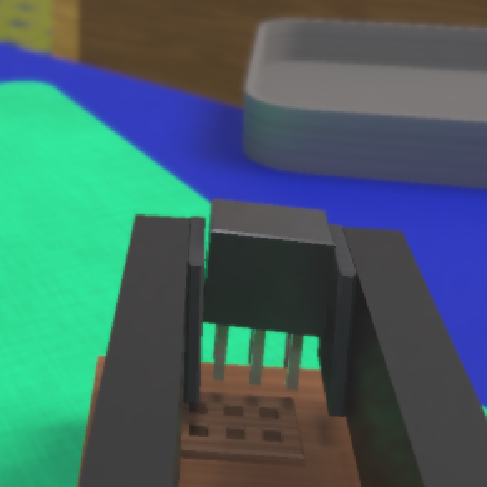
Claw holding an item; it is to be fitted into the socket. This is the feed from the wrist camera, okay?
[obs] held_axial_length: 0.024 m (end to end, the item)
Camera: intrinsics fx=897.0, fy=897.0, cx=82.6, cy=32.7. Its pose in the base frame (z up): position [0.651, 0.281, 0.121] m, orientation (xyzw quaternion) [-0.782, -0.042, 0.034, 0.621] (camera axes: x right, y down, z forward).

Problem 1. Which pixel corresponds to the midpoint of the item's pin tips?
(253, 371)

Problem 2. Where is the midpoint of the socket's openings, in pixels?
(234, 420)

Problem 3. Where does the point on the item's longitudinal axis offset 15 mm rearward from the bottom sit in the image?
(264, 275)

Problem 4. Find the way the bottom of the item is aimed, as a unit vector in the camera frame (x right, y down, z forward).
[-0.06, 0.97, 0.22]

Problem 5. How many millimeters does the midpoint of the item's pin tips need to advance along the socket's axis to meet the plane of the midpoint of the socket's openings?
5.8 mm

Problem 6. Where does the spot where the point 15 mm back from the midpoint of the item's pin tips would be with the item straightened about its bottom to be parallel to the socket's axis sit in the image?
(258, 276)

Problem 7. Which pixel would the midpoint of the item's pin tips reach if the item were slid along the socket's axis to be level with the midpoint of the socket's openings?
(252, 406)

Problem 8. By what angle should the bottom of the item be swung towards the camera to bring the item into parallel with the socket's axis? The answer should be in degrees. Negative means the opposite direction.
-1

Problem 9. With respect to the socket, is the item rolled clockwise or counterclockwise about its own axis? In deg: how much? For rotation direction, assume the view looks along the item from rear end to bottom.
2° clockwise

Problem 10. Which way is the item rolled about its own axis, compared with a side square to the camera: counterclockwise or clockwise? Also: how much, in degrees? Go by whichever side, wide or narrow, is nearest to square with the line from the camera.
6° counterclockwise

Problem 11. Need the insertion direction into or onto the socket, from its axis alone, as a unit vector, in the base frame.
[0.00, 0.00, -1.00]

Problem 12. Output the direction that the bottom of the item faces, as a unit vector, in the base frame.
[-0.05, -0.02, -1.00]

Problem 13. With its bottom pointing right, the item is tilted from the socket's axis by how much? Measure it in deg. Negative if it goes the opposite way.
-3

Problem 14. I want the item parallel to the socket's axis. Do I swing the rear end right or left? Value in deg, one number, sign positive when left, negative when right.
3

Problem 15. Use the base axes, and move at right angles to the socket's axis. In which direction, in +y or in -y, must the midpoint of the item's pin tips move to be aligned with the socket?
-y

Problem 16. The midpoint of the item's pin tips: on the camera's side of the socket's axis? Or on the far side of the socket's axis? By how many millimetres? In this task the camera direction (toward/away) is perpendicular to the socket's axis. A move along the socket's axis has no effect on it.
3.6 mm to the far side

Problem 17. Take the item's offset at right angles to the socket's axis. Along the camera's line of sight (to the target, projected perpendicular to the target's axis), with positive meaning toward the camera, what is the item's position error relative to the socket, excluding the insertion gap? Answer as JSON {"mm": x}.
{"mm": -3.6}

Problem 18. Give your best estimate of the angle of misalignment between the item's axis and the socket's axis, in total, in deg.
3
